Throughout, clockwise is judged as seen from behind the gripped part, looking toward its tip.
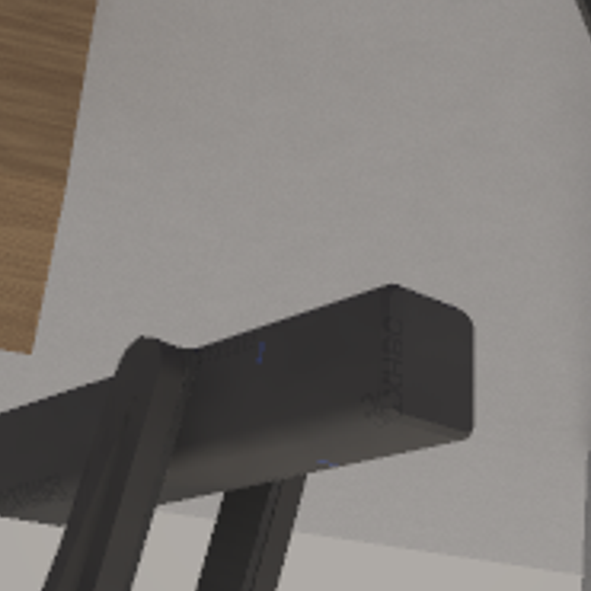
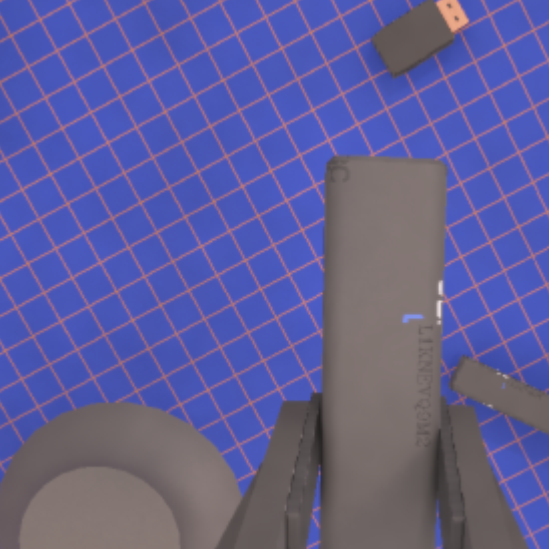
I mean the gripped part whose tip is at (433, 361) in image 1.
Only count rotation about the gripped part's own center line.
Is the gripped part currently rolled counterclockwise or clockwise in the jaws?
clockwise
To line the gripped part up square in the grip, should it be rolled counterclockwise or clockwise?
counterclockwise
